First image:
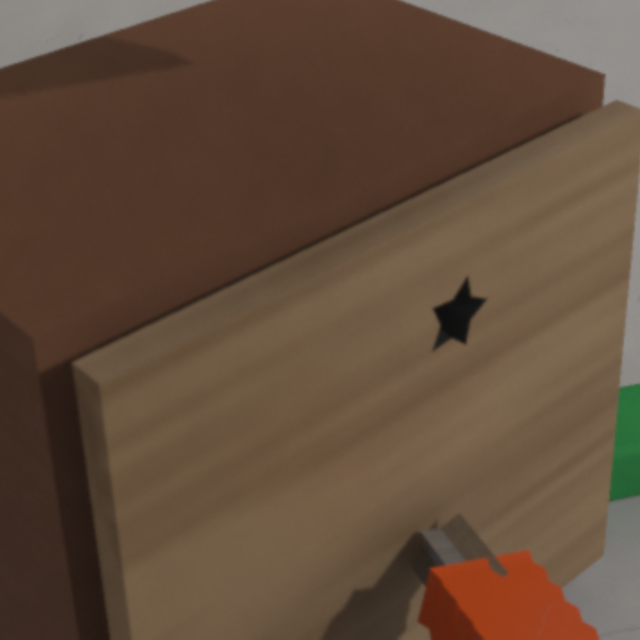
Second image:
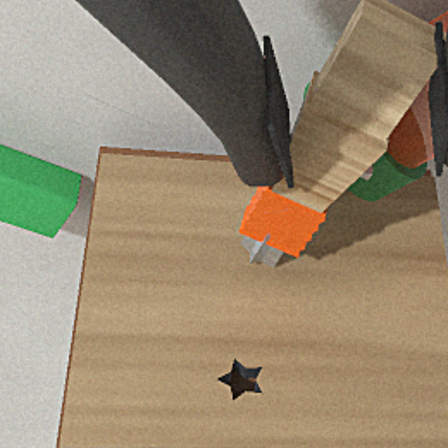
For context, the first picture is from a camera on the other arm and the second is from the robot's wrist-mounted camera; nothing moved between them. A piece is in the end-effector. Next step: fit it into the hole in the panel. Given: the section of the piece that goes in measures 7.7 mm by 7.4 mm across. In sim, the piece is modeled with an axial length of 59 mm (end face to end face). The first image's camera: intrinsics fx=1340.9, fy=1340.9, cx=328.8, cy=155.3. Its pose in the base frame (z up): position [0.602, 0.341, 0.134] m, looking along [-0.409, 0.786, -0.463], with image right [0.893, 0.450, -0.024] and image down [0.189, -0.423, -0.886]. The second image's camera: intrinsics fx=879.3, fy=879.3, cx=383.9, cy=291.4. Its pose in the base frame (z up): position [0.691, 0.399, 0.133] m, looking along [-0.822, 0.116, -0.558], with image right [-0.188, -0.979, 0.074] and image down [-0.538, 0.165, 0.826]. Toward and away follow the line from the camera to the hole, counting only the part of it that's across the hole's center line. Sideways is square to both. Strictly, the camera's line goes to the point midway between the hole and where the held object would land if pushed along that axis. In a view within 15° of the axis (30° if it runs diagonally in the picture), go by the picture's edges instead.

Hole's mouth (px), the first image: [457, 316]
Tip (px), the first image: [441, 543]
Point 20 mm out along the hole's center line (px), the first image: [622, 408]
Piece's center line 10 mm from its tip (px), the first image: [490, 607]
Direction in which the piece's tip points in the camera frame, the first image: [-0.42, -0.41, 0.81]
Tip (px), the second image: [259, 252]
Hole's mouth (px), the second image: [241, 379]
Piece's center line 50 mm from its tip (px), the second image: [377, 66]
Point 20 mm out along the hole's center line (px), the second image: [248, 317]
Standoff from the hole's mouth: 1 mm
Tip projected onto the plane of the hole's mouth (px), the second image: [259, 255]
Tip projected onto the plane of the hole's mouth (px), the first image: [433, 537]
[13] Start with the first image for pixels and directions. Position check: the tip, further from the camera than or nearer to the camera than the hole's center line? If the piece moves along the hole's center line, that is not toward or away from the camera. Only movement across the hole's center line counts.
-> Further
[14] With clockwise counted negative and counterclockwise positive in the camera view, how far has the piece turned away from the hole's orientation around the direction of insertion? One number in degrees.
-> -12.2°
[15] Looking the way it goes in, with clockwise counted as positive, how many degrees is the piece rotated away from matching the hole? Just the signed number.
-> +12.2
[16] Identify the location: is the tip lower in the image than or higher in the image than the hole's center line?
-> Lower
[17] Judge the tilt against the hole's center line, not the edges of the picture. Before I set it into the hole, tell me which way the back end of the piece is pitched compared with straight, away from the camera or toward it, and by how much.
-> Toward the camera by 11.4°
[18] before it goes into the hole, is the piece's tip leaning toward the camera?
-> no
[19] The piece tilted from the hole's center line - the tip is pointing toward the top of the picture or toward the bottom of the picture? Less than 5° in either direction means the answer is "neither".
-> Up
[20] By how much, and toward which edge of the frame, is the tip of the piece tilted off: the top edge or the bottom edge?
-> 12.2° toward the top edge
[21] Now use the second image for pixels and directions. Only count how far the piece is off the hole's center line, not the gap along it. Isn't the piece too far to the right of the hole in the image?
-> Yes
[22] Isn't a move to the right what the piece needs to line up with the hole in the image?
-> No
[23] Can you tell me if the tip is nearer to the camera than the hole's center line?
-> No
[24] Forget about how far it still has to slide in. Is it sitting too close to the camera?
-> No
